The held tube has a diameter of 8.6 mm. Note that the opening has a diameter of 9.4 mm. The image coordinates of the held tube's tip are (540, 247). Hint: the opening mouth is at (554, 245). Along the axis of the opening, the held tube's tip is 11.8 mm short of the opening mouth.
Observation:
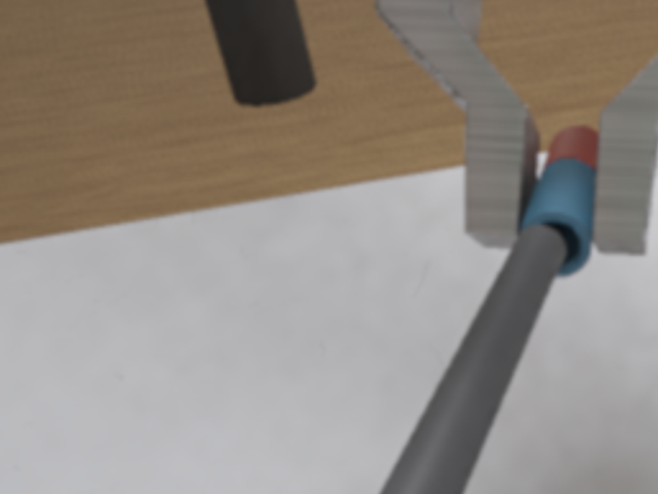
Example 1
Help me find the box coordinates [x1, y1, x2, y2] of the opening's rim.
[529, 223, 579, 267]

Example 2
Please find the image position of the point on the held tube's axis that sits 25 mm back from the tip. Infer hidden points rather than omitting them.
(500, 330)

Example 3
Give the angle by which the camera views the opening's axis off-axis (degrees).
29 deg

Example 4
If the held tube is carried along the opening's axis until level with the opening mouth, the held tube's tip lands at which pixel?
(549, 216)

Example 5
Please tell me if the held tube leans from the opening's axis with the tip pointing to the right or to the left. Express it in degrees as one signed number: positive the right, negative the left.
5

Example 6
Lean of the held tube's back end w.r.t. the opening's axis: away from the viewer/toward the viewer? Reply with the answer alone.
Away

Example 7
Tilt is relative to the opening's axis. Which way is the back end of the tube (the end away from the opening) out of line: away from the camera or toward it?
Away from the camera

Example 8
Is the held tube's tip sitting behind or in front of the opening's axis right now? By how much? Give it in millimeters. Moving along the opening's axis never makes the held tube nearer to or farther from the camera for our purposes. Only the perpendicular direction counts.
In front, 5.5 mm

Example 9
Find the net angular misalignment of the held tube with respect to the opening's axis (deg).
5 deg

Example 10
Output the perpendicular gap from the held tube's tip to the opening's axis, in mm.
6.0 mm
